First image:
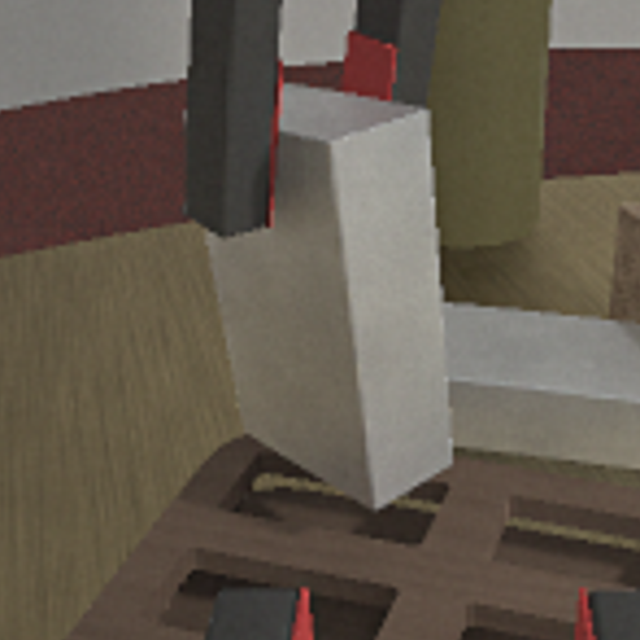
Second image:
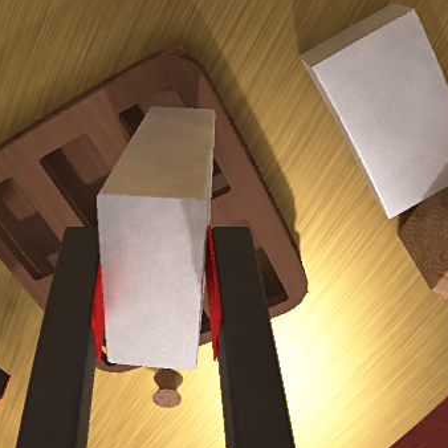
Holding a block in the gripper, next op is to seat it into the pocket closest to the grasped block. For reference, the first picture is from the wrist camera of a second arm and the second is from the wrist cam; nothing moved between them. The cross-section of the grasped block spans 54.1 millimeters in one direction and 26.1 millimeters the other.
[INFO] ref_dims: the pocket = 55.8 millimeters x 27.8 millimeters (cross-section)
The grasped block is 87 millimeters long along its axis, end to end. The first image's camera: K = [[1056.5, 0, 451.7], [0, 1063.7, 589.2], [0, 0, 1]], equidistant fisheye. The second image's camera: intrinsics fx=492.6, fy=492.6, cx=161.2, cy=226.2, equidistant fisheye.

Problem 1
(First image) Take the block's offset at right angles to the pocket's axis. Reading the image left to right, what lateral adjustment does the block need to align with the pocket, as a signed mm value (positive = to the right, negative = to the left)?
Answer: -3.2 mm
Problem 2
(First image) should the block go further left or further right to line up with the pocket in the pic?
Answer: further left
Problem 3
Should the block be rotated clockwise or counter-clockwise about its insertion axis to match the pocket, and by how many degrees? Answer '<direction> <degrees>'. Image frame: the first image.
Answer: counter-clockwise 30
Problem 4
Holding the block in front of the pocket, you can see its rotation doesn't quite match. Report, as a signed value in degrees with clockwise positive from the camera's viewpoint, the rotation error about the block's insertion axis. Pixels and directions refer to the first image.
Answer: +30 degrees
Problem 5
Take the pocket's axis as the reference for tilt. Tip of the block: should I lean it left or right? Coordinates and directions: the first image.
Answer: Left.
